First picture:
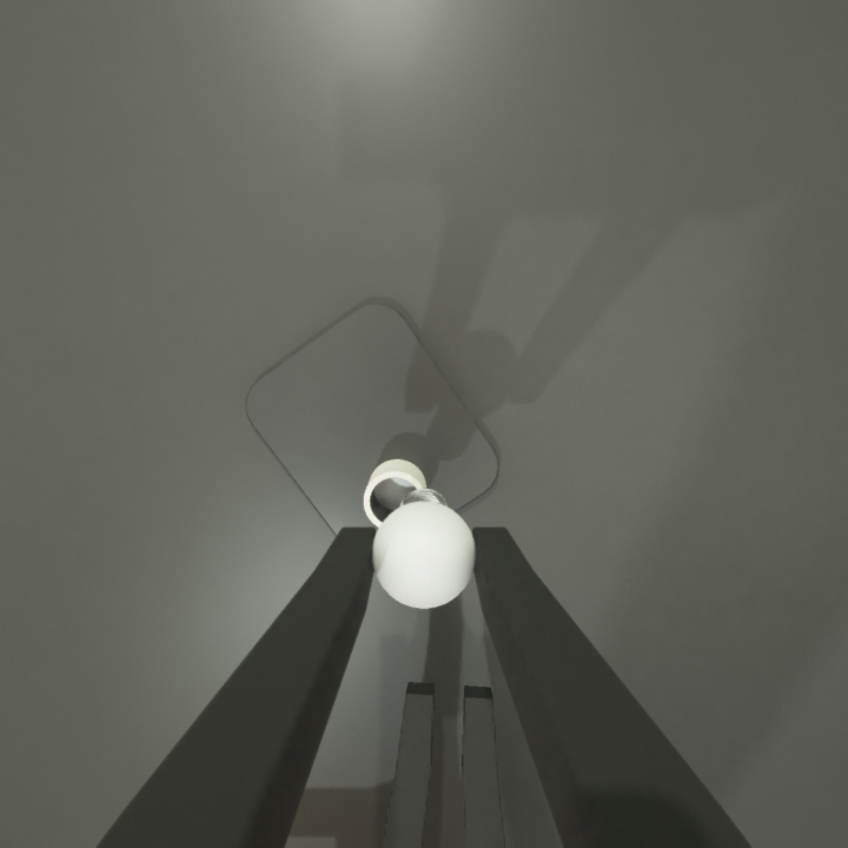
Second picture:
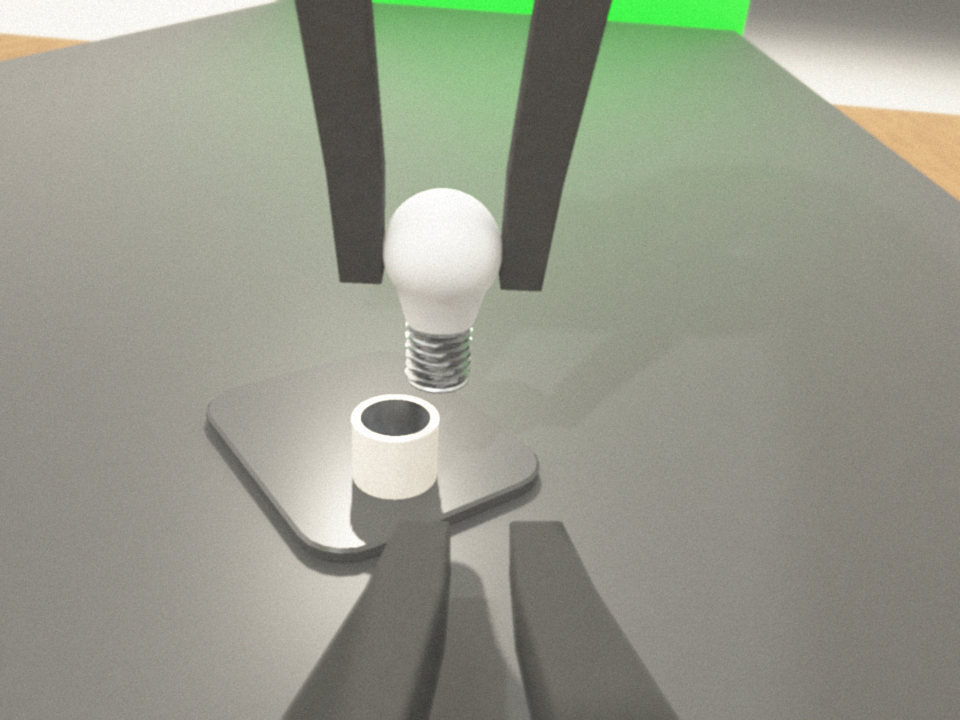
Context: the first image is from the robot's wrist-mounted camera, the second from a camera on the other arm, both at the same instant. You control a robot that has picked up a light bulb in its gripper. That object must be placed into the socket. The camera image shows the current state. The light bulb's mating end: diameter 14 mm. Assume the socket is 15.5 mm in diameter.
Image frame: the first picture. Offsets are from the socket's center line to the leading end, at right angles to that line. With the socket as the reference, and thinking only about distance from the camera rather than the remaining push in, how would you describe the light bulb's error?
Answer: Closer to the camera than the target

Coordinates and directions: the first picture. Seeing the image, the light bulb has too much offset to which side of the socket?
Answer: The right
